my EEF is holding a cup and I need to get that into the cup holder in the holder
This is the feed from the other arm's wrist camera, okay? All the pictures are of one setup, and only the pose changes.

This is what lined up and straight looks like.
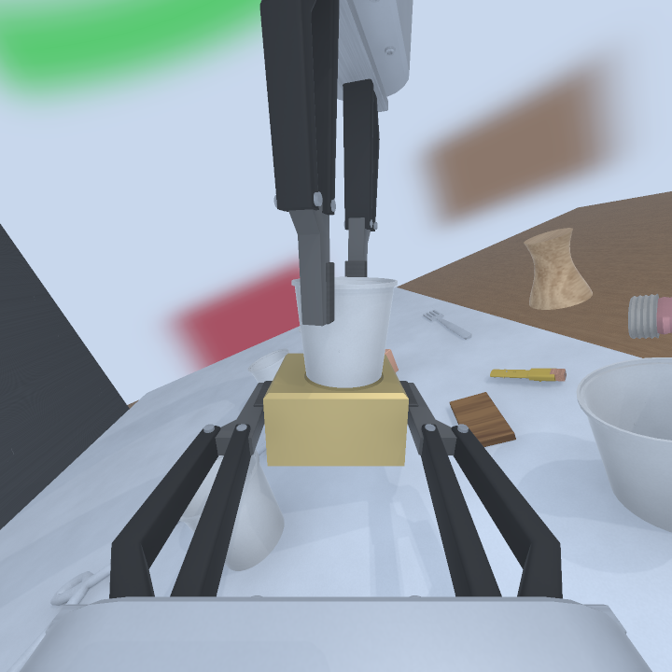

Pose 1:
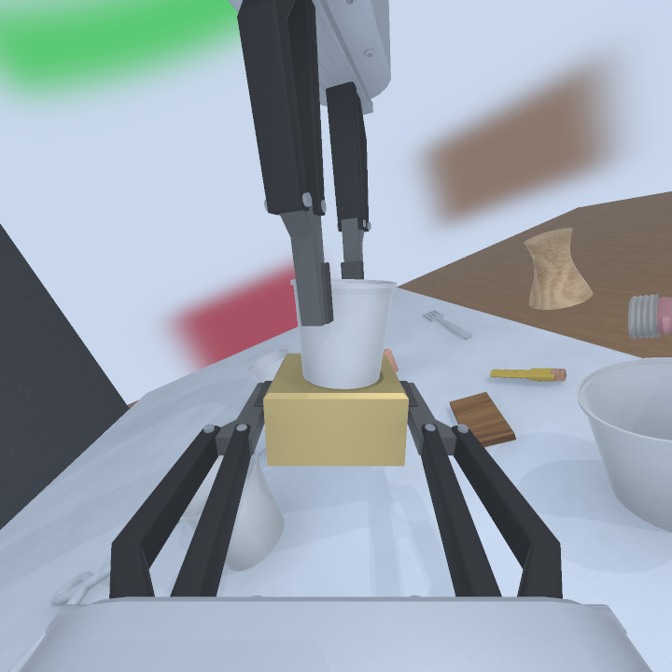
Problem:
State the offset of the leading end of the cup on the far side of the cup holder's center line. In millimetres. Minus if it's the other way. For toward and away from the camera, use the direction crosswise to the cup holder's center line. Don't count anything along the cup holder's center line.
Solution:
-1.8
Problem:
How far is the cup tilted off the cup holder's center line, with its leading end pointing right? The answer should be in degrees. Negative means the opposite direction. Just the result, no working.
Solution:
-1
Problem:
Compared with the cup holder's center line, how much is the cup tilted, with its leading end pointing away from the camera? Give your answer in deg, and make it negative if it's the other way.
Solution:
-2
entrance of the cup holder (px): [343, 374]
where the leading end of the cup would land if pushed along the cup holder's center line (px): [341, 375]

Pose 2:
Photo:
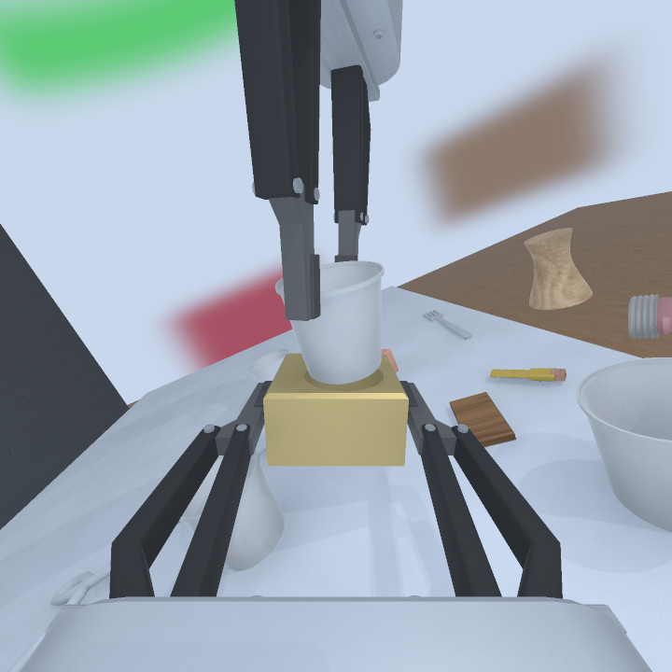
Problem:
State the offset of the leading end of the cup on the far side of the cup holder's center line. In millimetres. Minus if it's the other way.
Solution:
3.8
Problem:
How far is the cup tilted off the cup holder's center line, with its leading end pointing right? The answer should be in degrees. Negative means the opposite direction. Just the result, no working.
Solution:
9
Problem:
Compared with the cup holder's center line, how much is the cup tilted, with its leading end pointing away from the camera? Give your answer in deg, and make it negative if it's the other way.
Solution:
11
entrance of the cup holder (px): [343, 374]
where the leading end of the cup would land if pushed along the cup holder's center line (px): [344, 372]

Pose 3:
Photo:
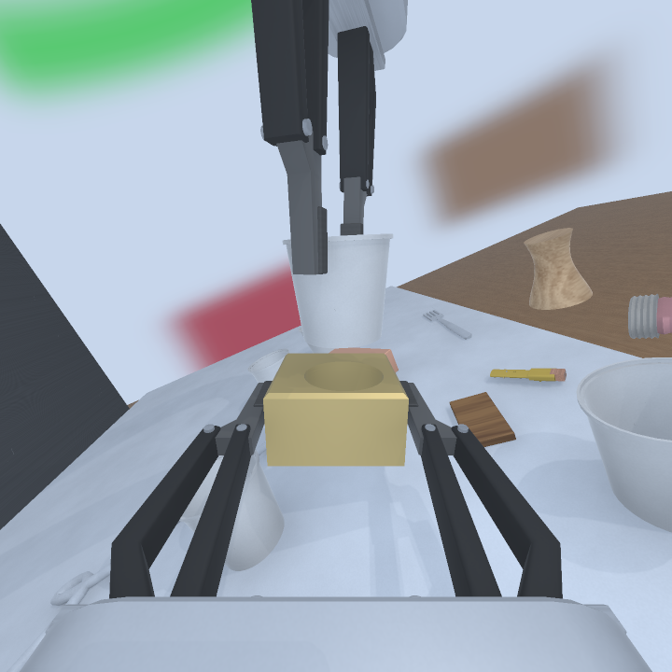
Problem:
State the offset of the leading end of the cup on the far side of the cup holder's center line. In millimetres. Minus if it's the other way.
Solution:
0.3
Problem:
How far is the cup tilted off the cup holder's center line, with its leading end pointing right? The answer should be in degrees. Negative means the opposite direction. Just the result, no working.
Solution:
3
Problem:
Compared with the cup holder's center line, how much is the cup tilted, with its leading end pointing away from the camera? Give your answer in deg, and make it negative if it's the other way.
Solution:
2
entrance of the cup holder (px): [343, 374]
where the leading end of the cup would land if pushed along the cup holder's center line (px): [342, 374]

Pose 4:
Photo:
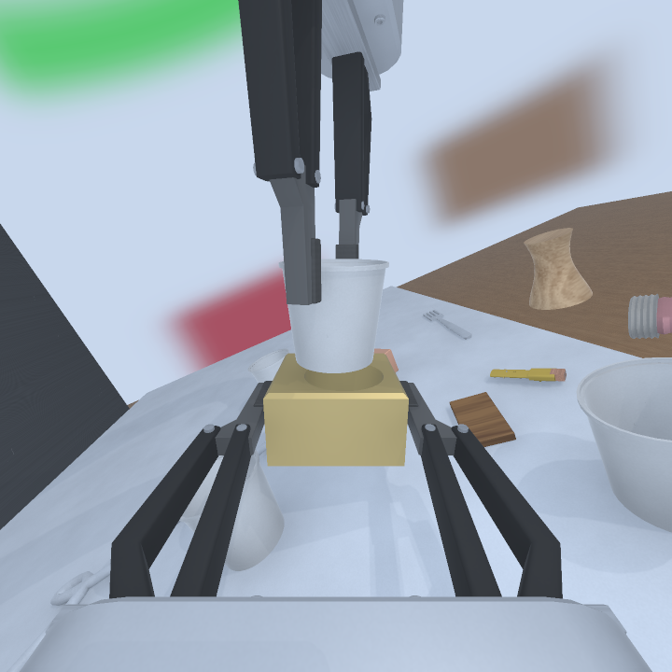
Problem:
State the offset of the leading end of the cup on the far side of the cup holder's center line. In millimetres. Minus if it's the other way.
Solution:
-1.4
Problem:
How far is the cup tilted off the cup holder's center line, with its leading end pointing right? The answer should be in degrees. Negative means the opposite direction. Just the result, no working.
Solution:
0
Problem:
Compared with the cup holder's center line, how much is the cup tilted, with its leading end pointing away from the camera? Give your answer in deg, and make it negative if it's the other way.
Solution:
3
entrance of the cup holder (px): [343, 374]
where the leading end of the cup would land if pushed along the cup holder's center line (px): [334, 375]

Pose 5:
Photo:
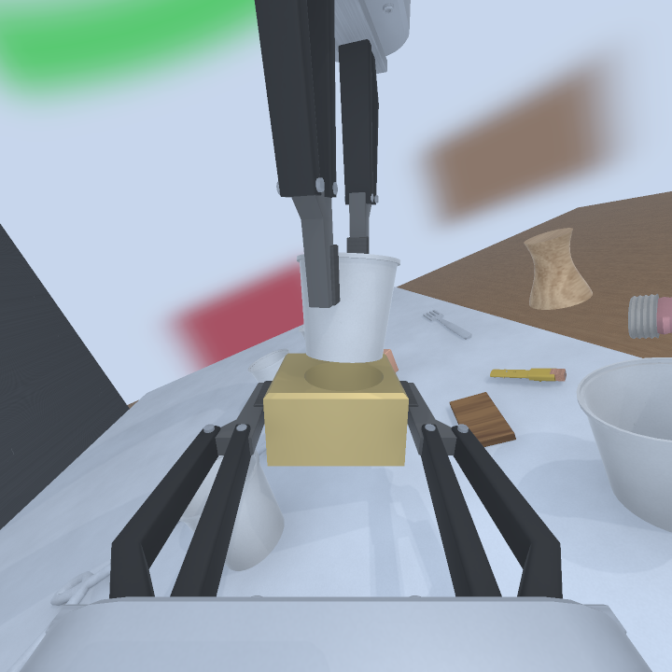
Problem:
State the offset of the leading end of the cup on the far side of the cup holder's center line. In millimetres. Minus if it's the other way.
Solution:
0.1
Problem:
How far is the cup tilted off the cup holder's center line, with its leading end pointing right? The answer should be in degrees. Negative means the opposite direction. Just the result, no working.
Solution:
-2
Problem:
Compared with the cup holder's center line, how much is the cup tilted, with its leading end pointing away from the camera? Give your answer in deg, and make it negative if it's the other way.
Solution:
-7
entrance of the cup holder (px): [343, 374]
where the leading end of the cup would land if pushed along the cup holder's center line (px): [343, 374]

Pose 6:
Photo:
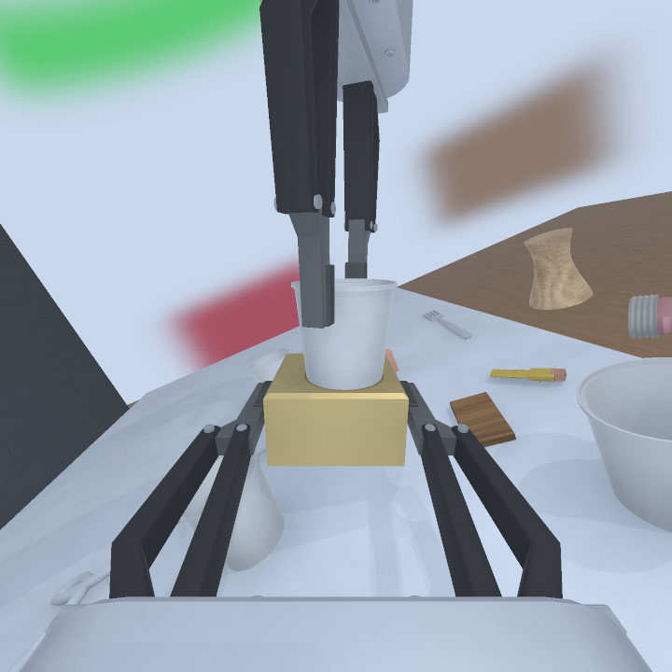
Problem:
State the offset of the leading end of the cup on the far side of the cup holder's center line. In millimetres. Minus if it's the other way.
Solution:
-0.5
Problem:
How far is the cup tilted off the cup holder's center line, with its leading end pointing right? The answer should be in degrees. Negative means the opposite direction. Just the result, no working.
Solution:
0
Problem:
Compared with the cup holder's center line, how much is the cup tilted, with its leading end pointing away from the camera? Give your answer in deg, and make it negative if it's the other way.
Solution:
0
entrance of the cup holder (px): [343, 374]
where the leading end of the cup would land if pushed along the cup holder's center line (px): [344, 374]

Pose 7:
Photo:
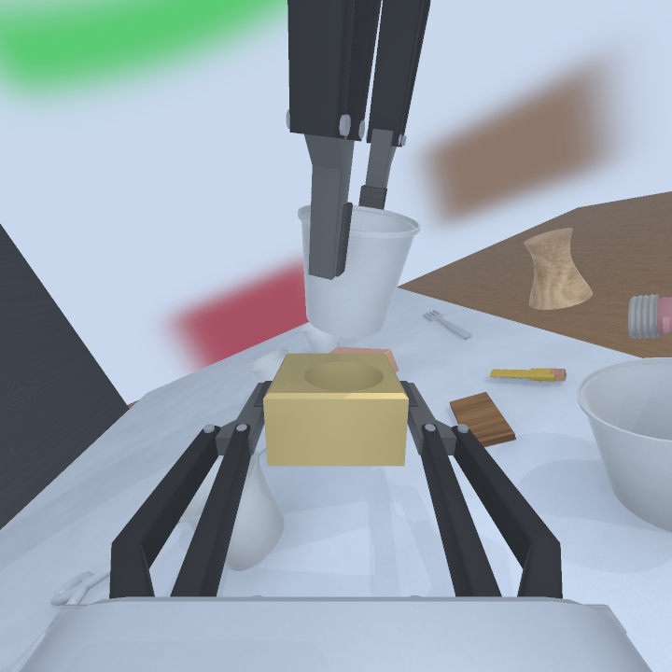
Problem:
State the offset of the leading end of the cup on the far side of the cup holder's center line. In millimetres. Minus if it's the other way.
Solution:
-0.2
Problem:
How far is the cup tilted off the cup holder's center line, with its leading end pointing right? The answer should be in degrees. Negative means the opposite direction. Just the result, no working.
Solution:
-6
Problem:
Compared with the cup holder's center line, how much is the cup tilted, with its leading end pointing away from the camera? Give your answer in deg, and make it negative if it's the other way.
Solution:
18
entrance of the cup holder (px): [343, 374]
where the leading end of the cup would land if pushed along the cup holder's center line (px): [345, 374]
